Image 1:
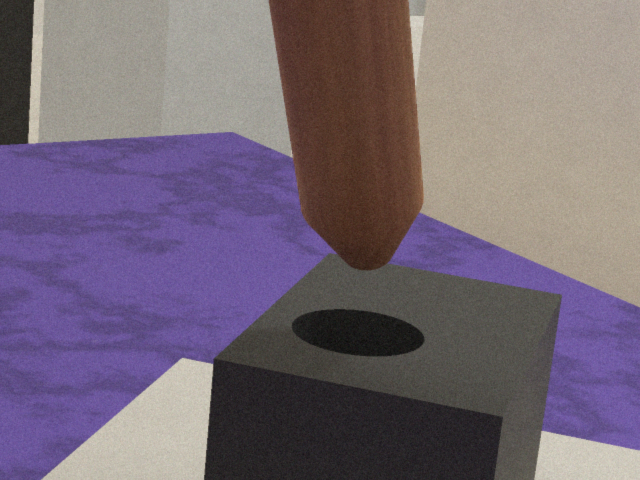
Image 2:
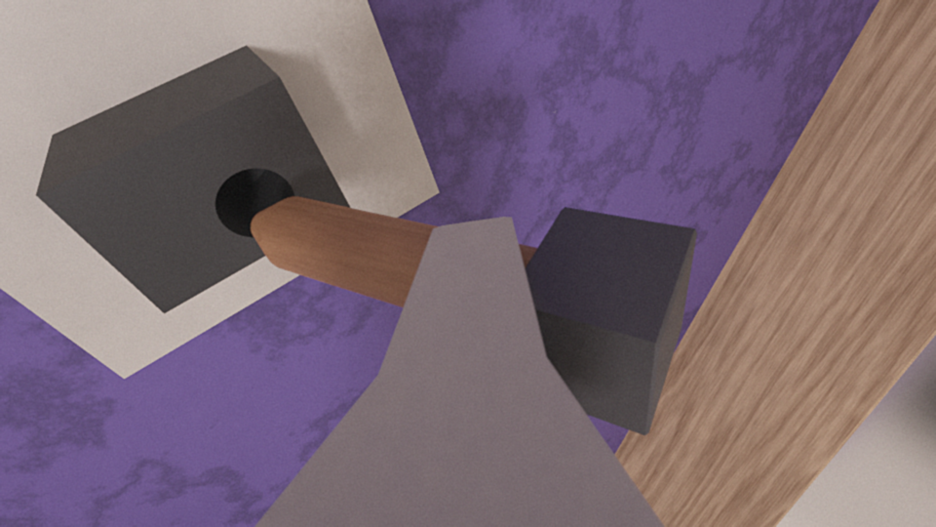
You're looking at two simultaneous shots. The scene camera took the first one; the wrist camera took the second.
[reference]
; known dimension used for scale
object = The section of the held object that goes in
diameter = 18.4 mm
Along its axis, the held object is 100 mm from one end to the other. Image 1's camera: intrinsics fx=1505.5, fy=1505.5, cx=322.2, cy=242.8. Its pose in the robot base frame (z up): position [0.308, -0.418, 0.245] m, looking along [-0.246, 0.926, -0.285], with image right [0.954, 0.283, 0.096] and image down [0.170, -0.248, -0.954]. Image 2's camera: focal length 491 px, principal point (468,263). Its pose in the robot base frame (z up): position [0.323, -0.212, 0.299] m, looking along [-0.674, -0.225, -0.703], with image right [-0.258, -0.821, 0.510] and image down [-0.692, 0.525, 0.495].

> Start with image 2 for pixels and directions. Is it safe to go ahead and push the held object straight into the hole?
Not yet. Tilt the held object's rear end 29.4 degrees left, pivoting on its tip. Then push it straight in.
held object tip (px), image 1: (368,252)
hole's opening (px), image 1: (358,331)
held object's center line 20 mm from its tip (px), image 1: (356,153)
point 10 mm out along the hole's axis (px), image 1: (364,270)
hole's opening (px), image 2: (256,204)
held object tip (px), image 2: (264,225)
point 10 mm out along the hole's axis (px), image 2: (264,219)
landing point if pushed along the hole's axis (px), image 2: (254,205)
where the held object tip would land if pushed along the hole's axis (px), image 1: (359,330)
